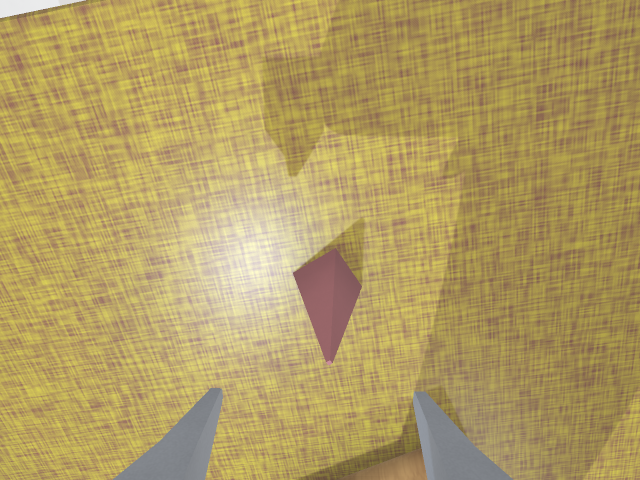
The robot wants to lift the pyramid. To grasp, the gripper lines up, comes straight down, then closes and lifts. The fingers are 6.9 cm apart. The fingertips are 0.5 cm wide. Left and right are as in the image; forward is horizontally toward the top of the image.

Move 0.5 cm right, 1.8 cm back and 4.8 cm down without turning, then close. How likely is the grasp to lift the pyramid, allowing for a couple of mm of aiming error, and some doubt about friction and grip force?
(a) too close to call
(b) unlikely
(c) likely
b

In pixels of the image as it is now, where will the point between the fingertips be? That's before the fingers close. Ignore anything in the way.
(328, 351)

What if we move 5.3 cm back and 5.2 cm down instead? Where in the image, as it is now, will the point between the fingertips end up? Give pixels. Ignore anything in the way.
(319, 402)

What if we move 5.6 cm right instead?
(472, 394)

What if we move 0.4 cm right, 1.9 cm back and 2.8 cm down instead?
(328, 381)

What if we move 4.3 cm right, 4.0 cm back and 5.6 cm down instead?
(403, 376)
